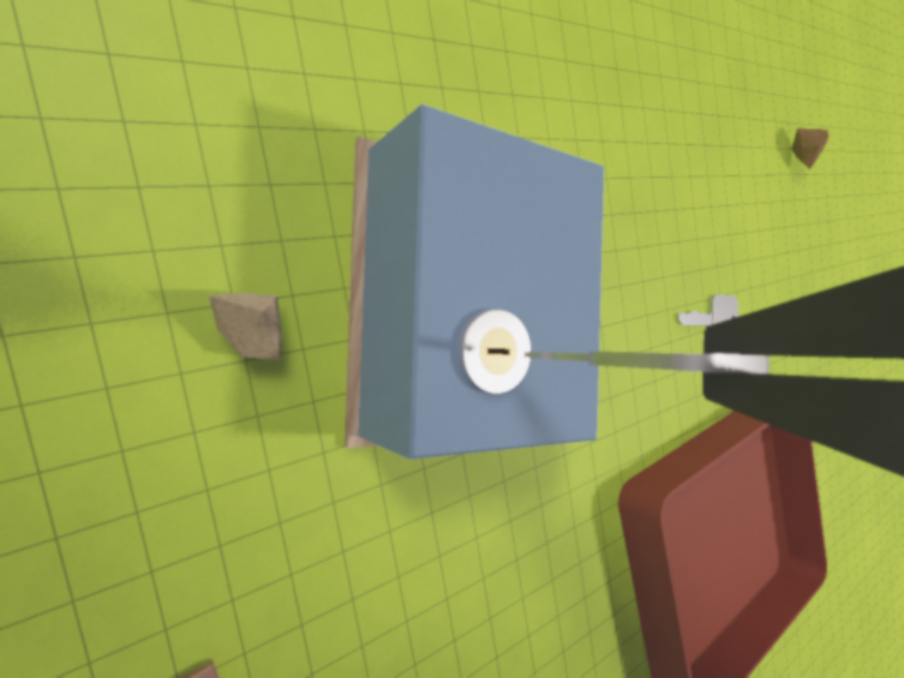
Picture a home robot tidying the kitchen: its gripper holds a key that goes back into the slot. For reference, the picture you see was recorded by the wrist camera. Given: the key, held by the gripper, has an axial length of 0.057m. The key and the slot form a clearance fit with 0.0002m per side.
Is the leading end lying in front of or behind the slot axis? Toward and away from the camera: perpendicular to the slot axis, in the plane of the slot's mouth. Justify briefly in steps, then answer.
Leading end at [527, 354], slot at [498, 351]
Gap along the axis ≈ 11.6 mm
Pushed straight in, it lands at [501, 353]
Its miss has a component of 2.4 px away from the viewer
Scale that way ≈ 2.75 px/mm
Offset = 2.4 / 2.75 = 0.9 mm
=> behind

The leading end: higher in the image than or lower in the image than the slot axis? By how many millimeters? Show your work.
Leading end at [527, 354], slot at [498, 351]
Gap along the axis ≈ 11.6 mm
Pushed straight in, it lands at [501, 353]
Its miss has a component of 2.2 px toward the bottom of the picture
Scale that way ≈ 3.45 px/mm
Offset = 2.2 / 3.45 = 0.6 mm
=> lower, 0.6 mm

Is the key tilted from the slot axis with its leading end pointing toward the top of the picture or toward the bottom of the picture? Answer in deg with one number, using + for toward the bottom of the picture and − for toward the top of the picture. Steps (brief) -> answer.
Leading end at [527, 354]
50 mm back along its center line: [703, 362]
If it were straight, that would be at [703, 360]
The difference has a component of 1.9 px toward the bottom of the picture
At about 5.4 px/mm, that's 1.9 / 5.4 = 0.4 mm
Its rear end leans asin(0.4 / 50) = 0° that way
=> 0
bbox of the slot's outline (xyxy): [486, 347, 510, 355]
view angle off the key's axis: 40°
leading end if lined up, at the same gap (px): [524, 352]
